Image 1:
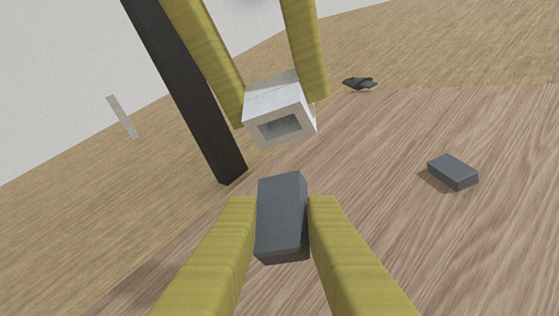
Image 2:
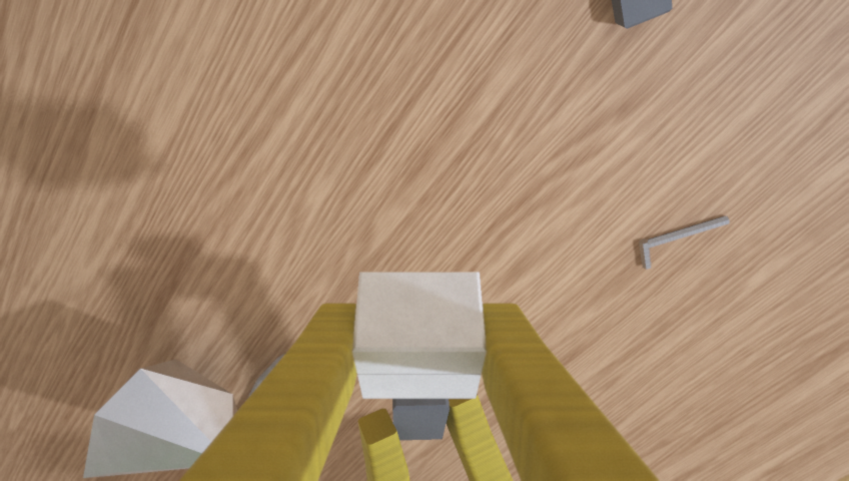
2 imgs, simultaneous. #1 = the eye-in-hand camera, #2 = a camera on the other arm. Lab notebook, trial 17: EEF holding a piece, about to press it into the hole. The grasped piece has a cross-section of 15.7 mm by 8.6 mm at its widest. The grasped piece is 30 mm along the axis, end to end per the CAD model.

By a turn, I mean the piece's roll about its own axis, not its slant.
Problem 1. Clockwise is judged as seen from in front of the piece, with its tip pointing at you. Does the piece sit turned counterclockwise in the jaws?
No

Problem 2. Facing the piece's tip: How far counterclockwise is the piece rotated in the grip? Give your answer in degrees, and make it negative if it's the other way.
-22

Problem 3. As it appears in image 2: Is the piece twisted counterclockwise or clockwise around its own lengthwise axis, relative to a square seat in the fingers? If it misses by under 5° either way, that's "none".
Clockwise

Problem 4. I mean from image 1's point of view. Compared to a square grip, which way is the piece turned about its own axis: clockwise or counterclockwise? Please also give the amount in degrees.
Counterclockwise, 22°
